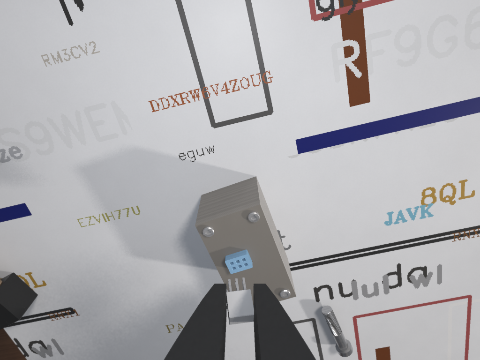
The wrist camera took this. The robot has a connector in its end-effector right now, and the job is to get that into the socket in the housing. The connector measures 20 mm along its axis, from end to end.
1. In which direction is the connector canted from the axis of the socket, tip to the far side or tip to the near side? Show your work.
If it were straight, the connector would be seen about 41° from end-on
It's seen about 62° from end-on
Its tail end leans 62 - 41 = 21° to the far side, so its tip points to the near side
Answer: near side
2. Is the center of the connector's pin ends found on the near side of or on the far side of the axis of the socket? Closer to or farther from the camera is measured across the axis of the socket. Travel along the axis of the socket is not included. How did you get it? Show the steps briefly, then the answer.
Tip at [236, 280], socket at [238, 264]
Gap along the axis ≈ 18.2 mm
Pushed straight in, it lands at [236, 257]
Its miss has a component of 6.7 px to the near side
Scale that way ≈ 1.47 px/mm
Offset = 6.7 / 1.47 = 4.6 mm
Answer: near side
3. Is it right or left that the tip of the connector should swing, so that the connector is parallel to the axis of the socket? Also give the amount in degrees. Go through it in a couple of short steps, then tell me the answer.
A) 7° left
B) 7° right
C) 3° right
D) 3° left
Tip at [236, 280]
10 mm back along its center line: [239, 299]
If it were straight, that would be at [236, 295]
The difference has a component of 2.7 px right
At about 2.12 px/mm, that's 2.7 / 2.12 = 1.3 mm
Its tail end leans asin(1.3 / 10) = 7° that way, so its tip points left
Answer: B
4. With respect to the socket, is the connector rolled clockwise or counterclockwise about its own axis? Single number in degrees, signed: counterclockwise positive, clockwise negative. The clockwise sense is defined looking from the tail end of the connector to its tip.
-20
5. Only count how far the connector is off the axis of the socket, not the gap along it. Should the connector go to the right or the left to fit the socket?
It should go to the right.
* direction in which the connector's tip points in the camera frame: [-0.14, -0.70, 0.70]
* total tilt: 21°
